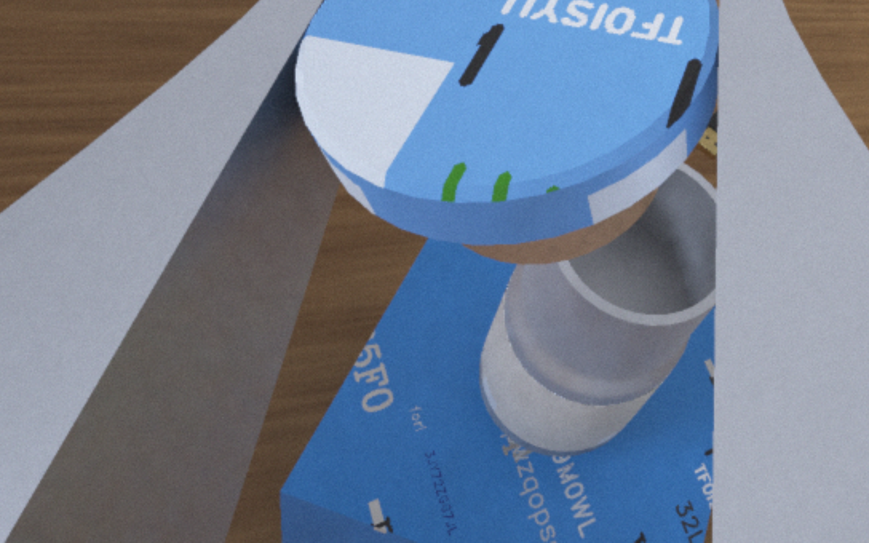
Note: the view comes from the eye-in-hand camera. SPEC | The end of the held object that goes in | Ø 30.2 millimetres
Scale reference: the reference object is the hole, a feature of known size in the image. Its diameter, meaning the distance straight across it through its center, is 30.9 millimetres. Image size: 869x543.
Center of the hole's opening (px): [646, 230]
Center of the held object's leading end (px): [549, 160]
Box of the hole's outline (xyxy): [559, 157, 728, 314]
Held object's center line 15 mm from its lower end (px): [527, 78]
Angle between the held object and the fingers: 90.0 deg
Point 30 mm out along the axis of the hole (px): [705, 133]
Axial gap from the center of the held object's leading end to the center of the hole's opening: 39 mm
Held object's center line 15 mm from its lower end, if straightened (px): [578, 85]
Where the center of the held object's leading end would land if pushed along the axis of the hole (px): [495, 297]
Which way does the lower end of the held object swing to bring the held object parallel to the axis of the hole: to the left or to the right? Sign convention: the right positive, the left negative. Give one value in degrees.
-20.3
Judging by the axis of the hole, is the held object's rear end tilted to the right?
No
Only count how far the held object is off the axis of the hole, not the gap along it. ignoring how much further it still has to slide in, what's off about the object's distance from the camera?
it's too close
